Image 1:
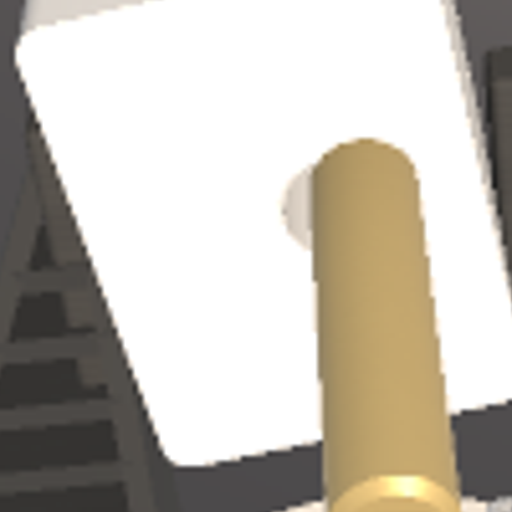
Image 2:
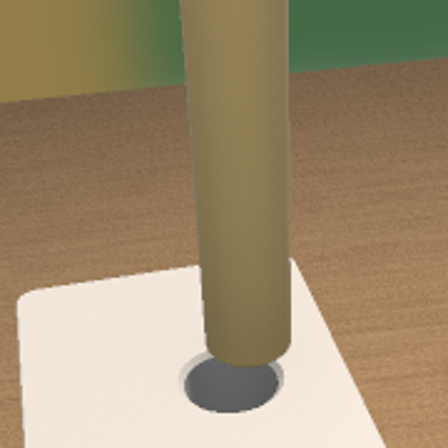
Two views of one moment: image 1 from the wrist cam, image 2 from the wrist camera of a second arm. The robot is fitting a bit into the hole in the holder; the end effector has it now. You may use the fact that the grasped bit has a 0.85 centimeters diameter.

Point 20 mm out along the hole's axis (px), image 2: [220, 193]
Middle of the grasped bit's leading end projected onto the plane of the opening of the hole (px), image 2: [248, 354]

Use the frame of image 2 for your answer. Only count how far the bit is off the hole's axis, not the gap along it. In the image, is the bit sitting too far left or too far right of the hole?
Right

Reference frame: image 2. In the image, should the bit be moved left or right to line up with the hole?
Left
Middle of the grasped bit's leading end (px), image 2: [248, 347]
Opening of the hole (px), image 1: [341, 214]
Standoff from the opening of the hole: 1 mm

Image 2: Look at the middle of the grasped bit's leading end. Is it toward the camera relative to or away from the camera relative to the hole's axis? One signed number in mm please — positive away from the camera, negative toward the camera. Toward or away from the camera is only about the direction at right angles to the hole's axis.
+4

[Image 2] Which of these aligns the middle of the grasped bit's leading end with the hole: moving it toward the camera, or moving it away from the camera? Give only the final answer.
Toward
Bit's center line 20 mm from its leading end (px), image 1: [377, 332]
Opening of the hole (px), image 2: [230, 378]
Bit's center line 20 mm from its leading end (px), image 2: [240, 163]
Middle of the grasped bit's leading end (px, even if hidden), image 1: [363, 180]
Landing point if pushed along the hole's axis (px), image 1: [362, 173]
